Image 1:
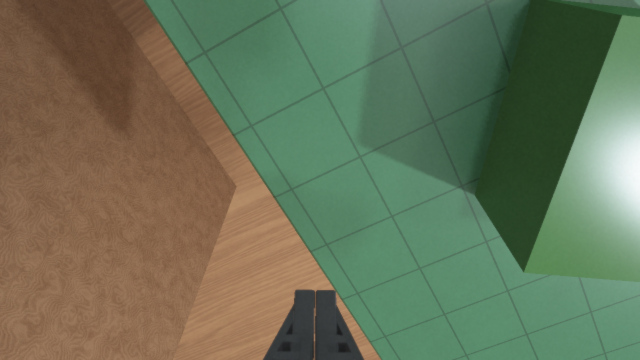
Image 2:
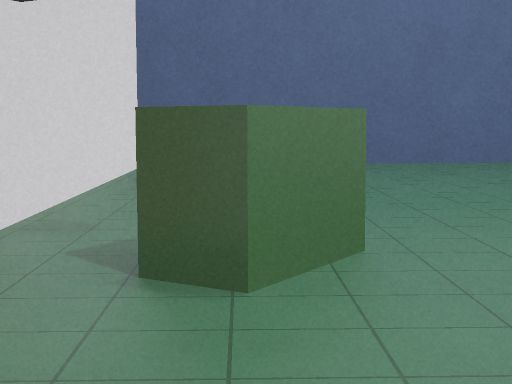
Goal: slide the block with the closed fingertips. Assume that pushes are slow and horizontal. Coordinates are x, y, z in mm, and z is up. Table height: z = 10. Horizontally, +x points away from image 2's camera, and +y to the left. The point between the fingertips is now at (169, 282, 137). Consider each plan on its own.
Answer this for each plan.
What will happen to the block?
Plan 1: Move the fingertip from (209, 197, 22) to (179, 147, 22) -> It slides, and turns clockwise by about 30° (seen from above).
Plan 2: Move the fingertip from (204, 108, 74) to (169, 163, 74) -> It slides, and turns counterclockwise by about 15° (seen from above).
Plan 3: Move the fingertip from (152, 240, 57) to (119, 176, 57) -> It slides, and turns counterclockwise by about 25° (seen from above).
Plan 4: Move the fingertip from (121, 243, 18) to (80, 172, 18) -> It slides, and turns counterclockwise by about 50° (seen from above).
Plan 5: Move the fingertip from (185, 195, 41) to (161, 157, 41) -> It slides, and turns clockwise by about 25° (seen from above).
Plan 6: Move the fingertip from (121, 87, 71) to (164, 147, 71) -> It slides, and turns counterclockwise by about 35° (seen from above).
